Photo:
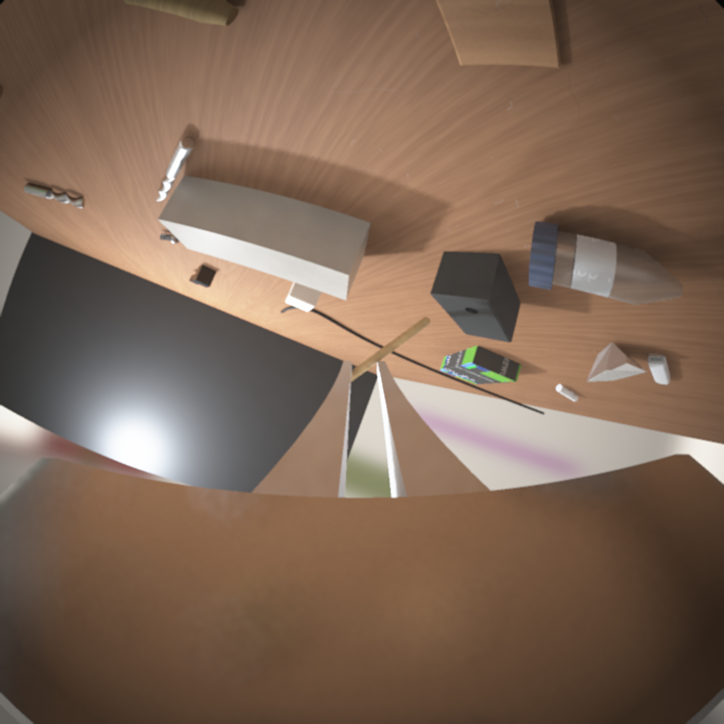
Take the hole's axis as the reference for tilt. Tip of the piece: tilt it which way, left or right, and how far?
34° to the left
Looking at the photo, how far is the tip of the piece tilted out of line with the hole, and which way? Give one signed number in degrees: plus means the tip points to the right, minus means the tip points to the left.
34°
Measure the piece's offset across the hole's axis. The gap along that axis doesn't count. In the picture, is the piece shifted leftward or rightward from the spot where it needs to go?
It's shifted leftward.
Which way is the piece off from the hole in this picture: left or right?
left
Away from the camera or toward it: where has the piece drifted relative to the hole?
Away from it
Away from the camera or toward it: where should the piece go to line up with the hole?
Toward it
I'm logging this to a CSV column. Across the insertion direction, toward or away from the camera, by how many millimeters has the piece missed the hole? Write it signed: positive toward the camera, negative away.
-24.6
